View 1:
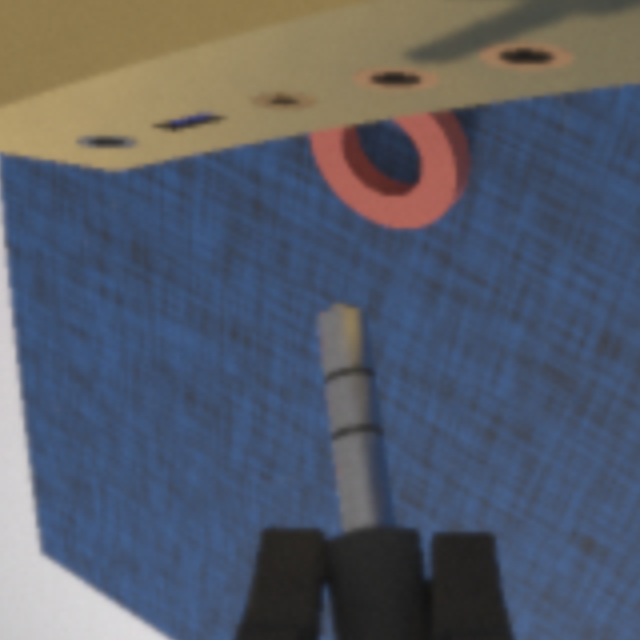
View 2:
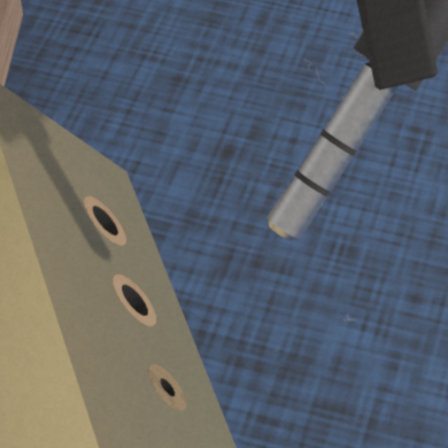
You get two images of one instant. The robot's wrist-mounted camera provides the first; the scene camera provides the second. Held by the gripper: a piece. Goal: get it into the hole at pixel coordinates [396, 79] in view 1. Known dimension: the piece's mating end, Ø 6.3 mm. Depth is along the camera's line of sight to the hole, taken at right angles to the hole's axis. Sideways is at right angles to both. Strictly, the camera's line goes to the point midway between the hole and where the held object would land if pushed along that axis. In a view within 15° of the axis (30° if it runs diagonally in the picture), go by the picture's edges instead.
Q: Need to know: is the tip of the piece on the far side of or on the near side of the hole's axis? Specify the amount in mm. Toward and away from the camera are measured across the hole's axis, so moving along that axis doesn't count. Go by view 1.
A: 5.2 mm to the far side
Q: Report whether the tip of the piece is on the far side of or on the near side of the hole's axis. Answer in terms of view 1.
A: Far side
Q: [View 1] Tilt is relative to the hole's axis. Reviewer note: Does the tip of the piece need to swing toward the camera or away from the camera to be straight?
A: The tip needs to swing 18.8° toward the camera.
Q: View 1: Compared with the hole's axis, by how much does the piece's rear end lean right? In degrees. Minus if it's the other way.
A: +8.6
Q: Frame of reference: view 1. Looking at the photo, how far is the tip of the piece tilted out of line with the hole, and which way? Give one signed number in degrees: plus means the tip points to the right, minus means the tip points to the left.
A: -8.6°
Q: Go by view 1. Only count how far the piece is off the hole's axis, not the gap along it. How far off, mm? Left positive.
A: 6.0 mm
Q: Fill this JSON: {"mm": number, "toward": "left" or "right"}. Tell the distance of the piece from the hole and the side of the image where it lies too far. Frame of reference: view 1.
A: {"mm": 6.0, "toward": "left"}
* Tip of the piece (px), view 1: (341, 310)
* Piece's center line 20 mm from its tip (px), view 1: (360, 460)
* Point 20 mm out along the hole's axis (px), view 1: (391, 235)
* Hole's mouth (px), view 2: (134, 300)
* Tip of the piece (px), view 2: (280, 233)
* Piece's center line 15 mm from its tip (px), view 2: (331, 153)
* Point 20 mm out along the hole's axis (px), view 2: (222, 231)
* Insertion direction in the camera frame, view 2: [-0.77, 0.54, 0.33]
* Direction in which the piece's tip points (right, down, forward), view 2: [-0.54, 0.80, 0.26]
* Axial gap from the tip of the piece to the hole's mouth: 29.1 mm
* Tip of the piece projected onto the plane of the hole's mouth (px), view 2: (147, 335)
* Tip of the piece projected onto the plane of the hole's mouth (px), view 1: (348, 88)
